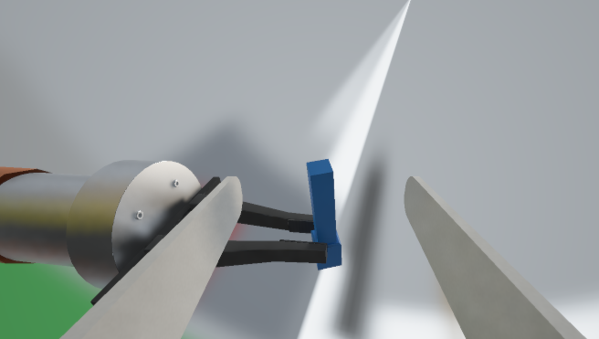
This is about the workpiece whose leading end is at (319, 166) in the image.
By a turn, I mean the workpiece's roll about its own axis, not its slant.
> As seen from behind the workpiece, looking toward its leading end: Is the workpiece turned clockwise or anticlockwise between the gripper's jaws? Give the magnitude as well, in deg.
clockwise, 20°
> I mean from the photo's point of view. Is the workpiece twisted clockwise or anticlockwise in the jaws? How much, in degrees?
anticlockwise, 20°
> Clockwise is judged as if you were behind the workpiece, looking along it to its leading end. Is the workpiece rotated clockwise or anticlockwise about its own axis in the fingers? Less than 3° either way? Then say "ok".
clockwise
